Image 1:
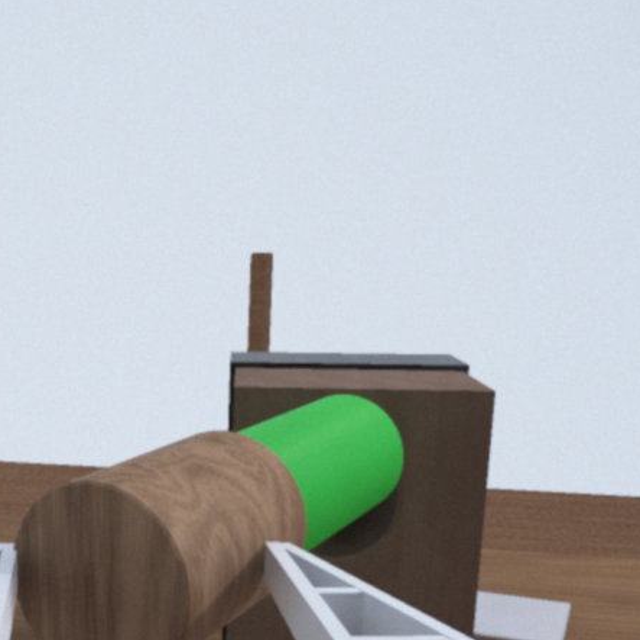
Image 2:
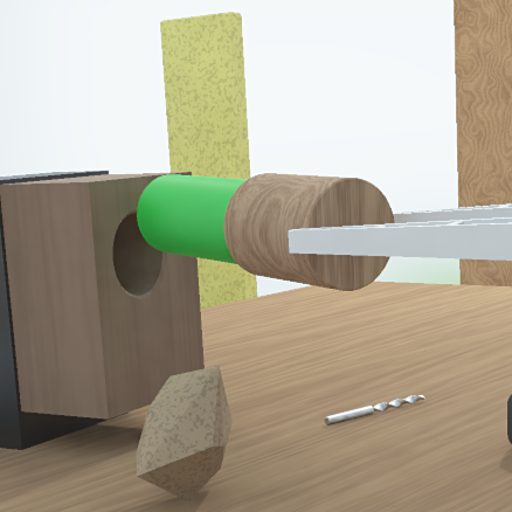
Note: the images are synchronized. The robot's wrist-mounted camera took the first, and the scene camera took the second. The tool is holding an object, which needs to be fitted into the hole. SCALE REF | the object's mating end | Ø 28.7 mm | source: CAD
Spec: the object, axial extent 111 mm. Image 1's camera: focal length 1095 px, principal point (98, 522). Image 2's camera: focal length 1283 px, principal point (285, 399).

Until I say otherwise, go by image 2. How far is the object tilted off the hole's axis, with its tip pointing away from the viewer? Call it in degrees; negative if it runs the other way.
25
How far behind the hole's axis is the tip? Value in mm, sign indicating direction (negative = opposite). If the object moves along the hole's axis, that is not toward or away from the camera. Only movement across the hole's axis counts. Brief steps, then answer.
Image 2: tip at (171, 213), hole at (140, 254)
Image 1: tip at (344, 453), hole at (335, 499)
Let g be the gap along the axis, d the offset away from image 2's camera, and s the offset downward in image 2
s ≈ -15.0 mm
In image 2 it looks 11.5 mm out along the axis: 0.8 g + 0.6 d + 0.01 s = 11.5
In image 1 it looks 5.5 mm across the axis (right is positive): 0.89 d - 0.45 s = 5.5
Solving: g = 15.6 mm, d = -1.4 mm
So: -1.4
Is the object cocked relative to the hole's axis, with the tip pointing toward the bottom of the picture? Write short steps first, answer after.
Tip at (171, 213)
50 mm back along its center line: (243, 222)
If it were straight, that would be at (287, 212)
The difference has a component of 10.5 px toward the bottom of the picture
At about 2.94 px/mm, that's 10.5 / 2.94 = 3.6 mm
Its rear end leans asin(3.6 / 50) = 4° that way, so its tip points toward the top of the picture
So: No
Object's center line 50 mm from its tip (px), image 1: (256, 500)
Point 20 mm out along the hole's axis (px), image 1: (342, 518)
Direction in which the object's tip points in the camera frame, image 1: [0.54, -0.24, 0.81]
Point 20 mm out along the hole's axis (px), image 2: (183, 254)
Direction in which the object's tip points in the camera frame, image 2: [-0.56, -0.17, 0.81]
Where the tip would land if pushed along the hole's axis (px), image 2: (137, 214)
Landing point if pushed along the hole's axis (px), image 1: (339, 442)
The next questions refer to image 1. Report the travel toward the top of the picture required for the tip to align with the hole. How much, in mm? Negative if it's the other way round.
-15.0
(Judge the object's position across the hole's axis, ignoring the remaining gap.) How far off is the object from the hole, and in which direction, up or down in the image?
15.0 mm up
